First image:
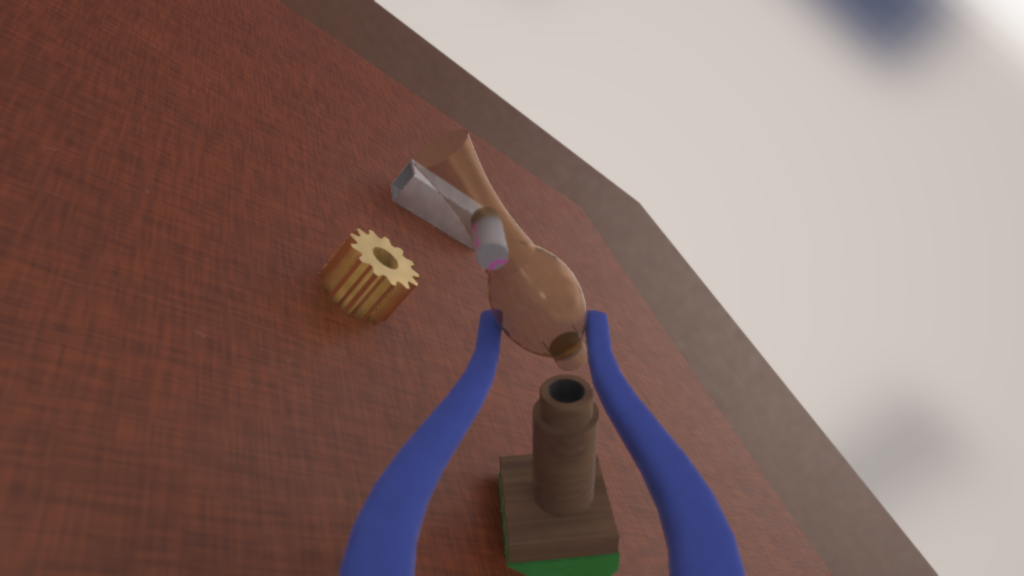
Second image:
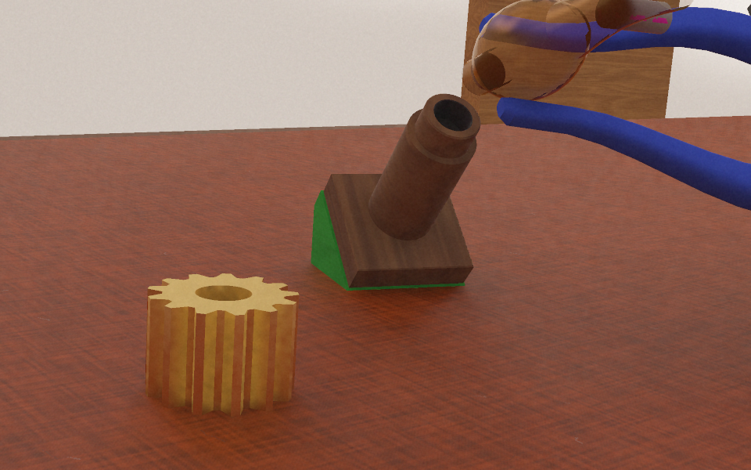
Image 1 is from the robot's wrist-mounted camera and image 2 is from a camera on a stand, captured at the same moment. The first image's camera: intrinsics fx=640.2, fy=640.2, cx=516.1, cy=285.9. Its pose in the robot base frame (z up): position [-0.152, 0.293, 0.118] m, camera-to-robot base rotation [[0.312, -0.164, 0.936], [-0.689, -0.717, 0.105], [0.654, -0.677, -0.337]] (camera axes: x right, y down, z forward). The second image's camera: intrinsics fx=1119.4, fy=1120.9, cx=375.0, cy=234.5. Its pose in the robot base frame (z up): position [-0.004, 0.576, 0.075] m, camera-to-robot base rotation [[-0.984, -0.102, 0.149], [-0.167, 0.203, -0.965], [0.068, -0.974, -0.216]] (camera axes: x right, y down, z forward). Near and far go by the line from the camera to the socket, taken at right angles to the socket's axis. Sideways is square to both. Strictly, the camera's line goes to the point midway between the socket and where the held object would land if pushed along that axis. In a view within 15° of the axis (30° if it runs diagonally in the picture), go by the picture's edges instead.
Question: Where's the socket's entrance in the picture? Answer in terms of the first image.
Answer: (566, 390)
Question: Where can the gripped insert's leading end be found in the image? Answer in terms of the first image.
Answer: (573, 358)
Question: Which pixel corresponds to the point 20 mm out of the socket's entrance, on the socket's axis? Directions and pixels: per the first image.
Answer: (568, 335)
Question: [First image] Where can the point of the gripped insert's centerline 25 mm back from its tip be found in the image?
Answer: (535, 297)
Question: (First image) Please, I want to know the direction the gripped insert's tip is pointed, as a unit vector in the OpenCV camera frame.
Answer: [0.45, 0.69, 0.57]
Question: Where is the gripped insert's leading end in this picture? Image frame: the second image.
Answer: (476, 77)
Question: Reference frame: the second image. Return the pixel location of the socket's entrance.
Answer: (453, 115)
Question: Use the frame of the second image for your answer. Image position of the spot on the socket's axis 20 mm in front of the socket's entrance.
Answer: (481, 62)
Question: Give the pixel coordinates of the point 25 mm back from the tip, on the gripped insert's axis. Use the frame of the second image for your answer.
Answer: (533, 48)
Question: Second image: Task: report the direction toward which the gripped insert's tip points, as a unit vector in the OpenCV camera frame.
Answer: [-0.45, 0.15, 0.88]
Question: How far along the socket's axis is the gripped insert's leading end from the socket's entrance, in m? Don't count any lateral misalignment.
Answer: 0.013 m
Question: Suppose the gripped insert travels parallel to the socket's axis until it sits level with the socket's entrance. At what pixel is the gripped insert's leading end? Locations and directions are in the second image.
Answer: (458, 111)
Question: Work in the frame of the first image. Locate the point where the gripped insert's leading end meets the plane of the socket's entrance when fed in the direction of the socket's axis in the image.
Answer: (571, 394)
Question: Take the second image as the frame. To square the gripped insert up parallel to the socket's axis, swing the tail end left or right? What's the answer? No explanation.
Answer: Left
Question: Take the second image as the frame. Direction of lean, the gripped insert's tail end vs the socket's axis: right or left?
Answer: Right
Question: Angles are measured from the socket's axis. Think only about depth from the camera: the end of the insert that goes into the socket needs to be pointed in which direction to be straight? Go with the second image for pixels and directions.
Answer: Toward the camera
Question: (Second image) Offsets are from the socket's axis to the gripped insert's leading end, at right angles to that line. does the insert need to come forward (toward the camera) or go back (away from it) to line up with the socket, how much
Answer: forward, 2 mm
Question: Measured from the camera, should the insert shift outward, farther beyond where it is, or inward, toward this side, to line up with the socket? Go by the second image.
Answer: Inward
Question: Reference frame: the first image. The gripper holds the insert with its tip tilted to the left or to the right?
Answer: The tip is tilted to the right.
